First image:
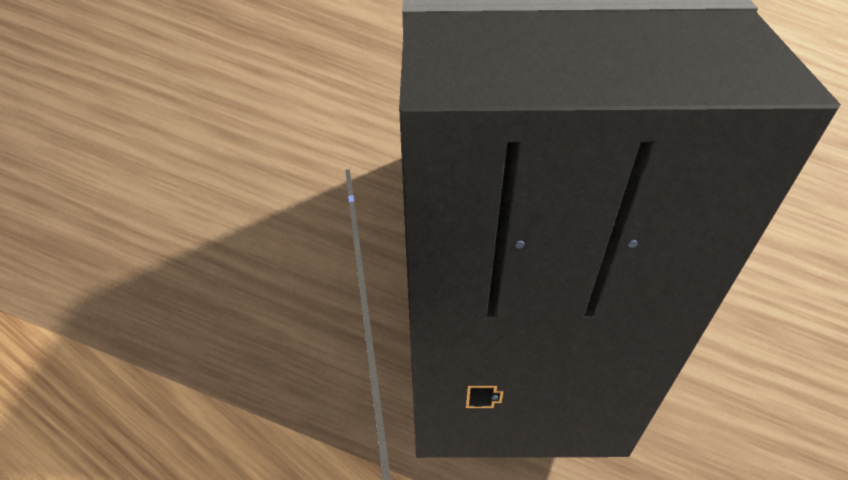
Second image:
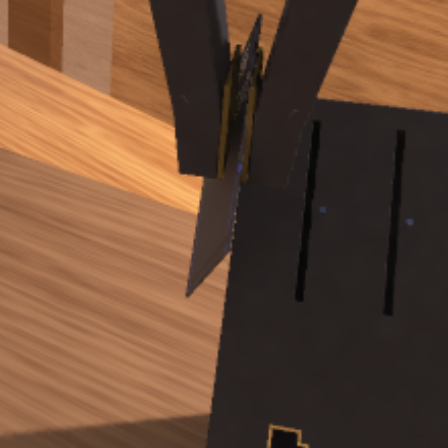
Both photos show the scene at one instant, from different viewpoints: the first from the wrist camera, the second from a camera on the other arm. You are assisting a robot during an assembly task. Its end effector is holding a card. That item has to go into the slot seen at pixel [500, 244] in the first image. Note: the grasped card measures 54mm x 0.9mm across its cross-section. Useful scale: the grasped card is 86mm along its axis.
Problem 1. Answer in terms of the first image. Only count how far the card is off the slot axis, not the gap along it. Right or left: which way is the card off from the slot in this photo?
It's off to the left.
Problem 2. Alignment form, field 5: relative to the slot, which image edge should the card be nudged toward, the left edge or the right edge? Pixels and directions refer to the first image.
Right edge
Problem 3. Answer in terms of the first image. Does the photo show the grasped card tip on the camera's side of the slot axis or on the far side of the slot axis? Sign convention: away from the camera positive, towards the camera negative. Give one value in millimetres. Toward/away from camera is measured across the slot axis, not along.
5.0
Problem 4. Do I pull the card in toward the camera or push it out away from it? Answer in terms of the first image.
Pull it in toward the camera, 5.0 mm.
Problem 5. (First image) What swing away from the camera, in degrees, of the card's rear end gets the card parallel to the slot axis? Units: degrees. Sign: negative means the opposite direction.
4
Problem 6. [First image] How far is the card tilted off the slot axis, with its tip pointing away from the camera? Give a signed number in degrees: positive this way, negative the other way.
4
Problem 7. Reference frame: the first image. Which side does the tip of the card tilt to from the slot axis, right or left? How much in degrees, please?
Left, 10 degrees
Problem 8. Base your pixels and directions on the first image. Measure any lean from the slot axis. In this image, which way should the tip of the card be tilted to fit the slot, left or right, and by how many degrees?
Right, 10 degrees
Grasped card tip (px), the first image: (358, 265)
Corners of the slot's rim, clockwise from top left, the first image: (507, 143), (519, 143), (495, 317), (486, 317)
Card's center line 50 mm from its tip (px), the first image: (385, 478)
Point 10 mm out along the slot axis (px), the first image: (505, 278)
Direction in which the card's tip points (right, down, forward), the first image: [-0.17, -0.66, 0.73]
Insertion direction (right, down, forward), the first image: [0.00, -0.72, 0.69]
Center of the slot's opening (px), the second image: (308, 208)
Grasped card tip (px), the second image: (200, 208)
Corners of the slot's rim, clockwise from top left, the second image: (313, 120), (321, 121), (302, 301), (294, 300)
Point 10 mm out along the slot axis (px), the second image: (309, 202)
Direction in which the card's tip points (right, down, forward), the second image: [-0.03, 0.36, 0.93]
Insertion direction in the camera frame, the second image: [0.15, 0.33, 0.93]
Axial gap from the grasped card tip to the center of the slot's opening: 1.9 mm
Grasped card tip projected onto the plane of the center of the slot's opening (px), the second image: (200, 209)
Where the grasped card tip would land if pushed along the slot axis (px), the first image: (359, 259)
